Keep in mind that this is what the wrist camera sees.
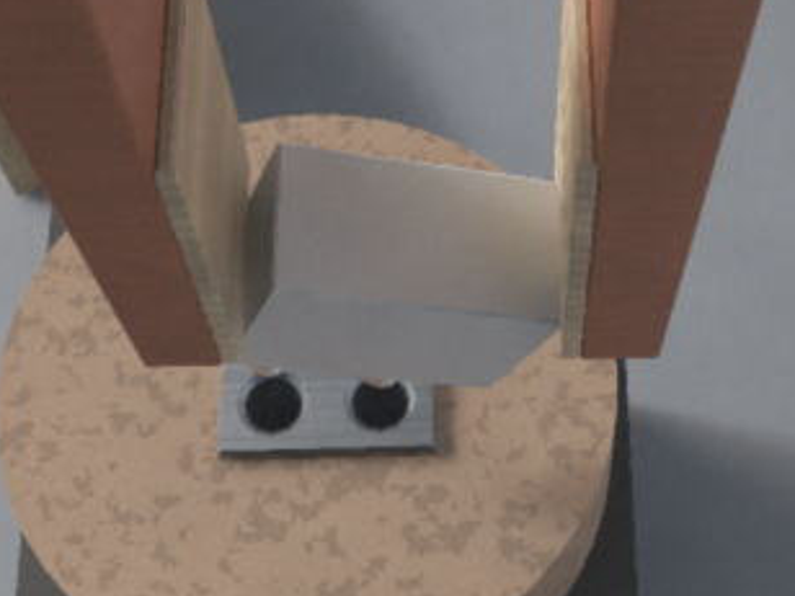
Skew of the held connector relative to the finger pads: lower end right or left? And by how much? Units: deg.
left, 19.0°

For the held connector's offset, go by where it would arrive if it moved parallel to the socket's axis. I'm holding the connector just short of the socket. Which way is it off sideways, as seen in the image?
Right.

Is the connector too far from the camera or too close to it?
Too close to the camera, by 2 mm.

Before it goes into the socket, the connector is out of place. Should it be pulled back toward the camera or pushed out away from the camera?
Pushed out

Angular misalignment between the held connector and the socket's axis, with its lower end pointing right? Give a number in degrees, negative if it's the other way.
-17.2

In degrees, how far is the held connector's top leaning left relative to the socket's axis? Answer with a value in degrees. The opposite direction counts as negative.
-17.2

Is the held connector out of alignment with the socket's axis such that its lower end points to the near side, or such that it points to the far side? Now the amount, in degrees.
far side, 13.1°

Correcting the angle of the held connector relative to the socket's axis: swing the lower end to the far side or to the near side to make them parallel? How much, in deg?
near side, 13.1°

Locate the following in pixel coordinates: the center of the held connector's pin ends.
(323, 359)

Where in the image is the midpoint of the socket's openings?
(326, 401)

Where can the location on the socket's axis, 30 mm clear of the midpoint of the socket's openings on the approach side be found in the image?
(287, 278)

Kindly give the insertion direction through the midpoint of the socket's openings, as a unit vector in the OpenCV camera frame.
[0.01, 0.36, 0.93]

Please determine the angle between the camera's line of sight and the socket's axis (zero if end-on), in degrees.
24.0°

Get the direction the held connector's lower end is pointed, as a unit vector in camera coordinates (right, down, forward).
[-0.34, 0.23, 0.91]

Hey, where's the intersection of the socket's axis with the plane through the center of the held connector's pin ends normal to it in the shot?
(309, 346)

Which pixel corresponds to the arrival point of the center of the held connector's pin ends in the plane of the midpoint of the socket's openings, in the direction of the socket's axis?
(339, 413)
